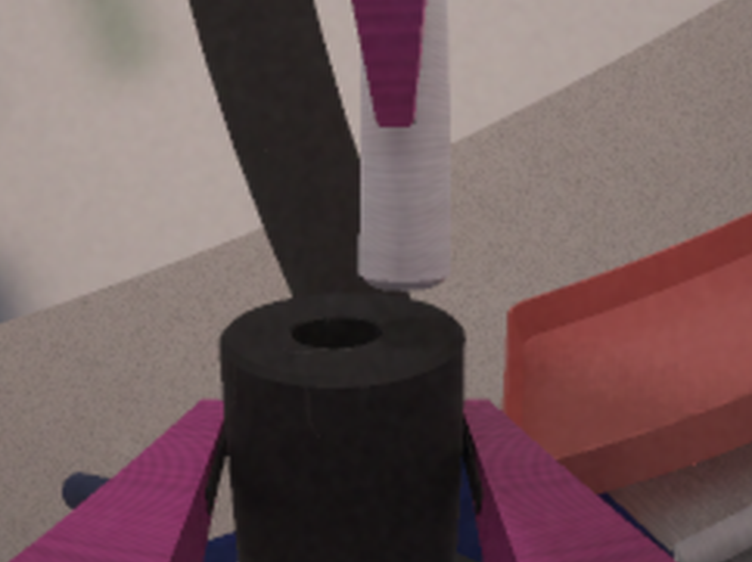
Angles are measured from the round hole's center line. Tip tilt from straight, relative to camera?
6° toward the camera.

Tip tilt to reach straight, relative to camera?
6° away from the camera.

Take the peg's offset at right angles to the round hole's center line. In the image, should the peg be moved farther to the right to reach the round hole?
No

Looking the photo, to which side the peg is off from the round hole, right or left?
Right

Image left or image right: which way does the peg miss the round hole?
Image right
